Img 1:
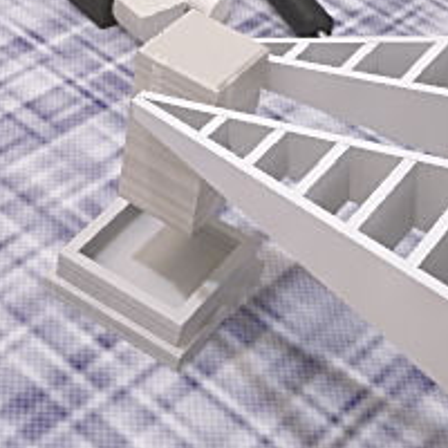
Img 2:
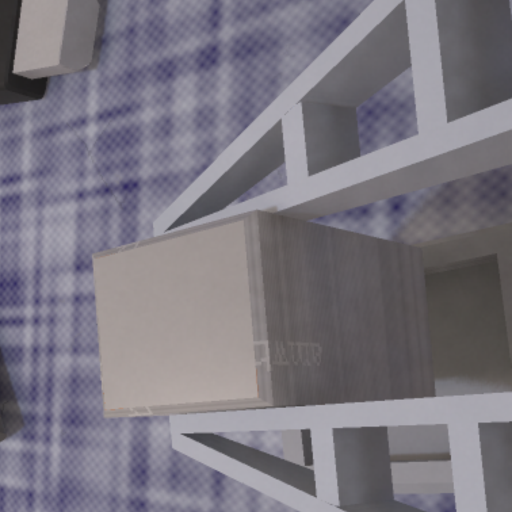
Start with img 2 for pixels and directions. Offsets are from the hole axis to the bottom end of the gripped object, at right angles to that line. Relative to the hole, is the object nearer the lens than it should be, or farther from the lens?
Farther

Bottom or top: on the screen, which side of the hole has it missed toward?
top

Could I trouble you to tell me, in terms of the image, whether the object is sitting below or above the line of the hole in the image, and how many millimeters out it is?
Above, 4.3 mm

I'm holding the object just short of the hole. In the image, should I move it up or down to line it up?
down
